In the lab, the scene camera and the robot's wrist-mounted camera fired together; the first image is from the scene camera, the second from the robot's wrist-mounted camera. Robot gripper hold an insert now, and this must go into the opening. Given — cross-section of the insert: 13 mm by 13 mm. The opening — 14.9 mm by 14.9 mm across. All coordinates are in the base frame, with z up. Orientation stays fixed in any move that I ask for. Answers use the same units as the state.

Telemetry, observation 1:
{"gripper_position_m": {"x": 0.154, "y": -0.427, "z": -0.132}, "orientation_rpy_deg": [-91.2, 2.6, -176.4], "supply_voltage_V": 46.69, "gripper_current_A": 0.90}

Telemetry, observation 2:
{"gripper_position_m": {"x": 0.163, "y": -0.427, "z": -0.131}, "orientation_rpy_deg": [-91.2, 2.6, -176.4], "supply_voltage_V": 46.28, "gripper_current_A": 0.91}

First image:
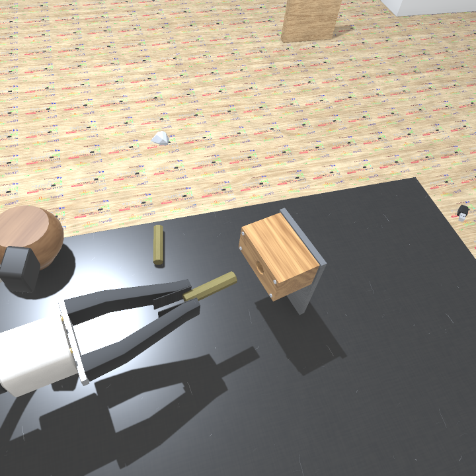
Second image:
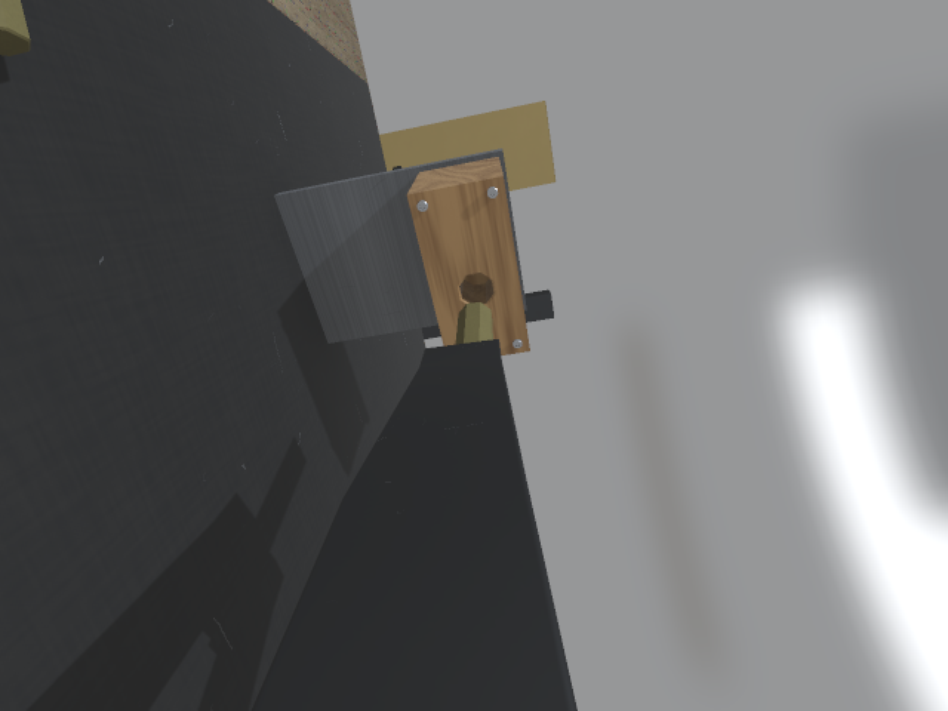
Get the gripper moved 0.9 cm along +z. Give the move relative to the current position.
{"x": 0.000, "y": 0.000, "z": 0.009}
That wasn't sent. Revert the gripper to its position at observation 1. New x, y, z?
{"x": 0.154, "y": -0.427, "z": -0.132}
